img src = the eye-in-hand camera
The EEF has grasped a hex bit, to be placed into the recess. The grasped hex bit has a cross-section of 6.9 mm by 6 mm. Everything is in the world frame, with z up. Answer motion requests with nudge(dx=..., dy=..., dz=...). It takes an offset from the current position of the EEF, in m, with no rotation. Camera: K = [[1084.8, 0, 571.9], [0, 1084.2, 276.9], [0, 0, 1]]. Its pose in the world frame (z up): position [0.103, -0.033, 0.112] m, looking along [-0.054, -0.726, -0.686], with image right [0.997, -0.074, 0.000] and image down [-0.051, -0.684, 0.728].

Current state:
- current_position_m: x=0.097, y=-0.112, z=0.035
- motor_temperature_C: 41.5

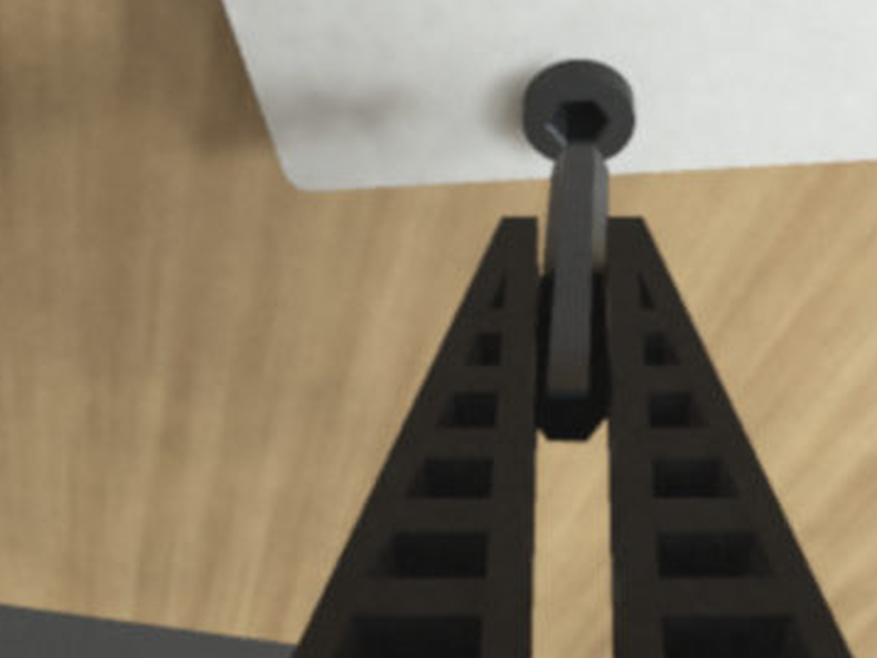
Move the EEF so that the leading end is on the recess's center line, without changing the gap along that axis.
nudge(dx=0.000, dy=-0.004, dz=0.000)
